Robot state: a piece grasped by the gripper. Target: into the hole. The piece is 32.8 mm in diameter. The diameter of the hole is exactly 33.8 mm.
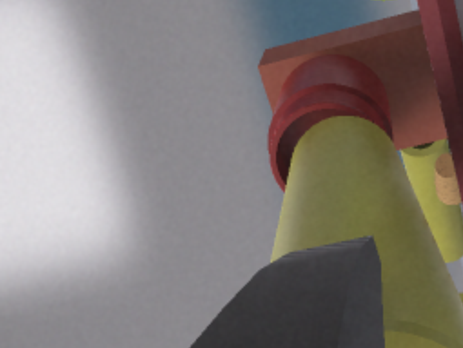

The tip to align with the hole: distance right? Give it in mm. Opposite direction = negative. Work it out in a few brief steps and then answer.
Tip at (345, 169), hole at (329, 159)
Gap along the axis ≈ 11.4 mm
Pushed straight in, it lands at (345, 154)
Its miss has a component of 16.2 px right
Scale that way ≈ 3.16 px/mm
Offset = 16.2 / 3.16 = 5.1 mm
=> -5.1

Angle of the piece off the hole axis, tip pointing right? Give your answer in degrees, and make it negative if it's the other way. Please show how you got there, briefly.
Tip at (345, 169)
50 mm back along its center line: (350, 220)
If it were straight, that would be at (343, 252)
The difference has a component of 5.6 px right
At about 4.21 px/mm, that's 5.6 / 4.21 = 1.3 mm
Its back end leans asin(1.3 / 50) = 1° that way, so its tip points left
=> -1

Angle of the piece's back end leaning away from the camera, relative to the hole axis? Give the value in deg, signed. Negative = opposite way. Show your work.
If it were straight, the piece would be seen about 23° from end-on
It's seen about 14° from end-on
Its back end leans 23 - 14 = 9° closer to the camera, so its tip points farther from the camera
=> -9

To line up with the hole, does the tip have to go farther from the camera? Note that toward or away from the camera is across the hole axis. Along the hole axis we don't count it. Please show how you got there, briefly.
Tip at (345, 169), hole at (329, 159)
Gap along the axis ≈ 11.4 mm
Pushed straight in, it lands at (345, 154)
Its miss has a component of 5.3 px closer to the camera
Scale that way ≈ 2.92 px/mm
Offset = 5.3 / 2.92 = 1.8 mm
=> yes

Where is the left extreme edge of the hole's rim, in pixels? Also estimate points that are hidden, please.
(276, 156)

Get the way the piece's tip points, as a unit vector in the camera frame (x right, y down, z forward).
[-0.06, -0.27, 0.96]

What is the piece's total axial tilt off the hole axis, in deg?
10
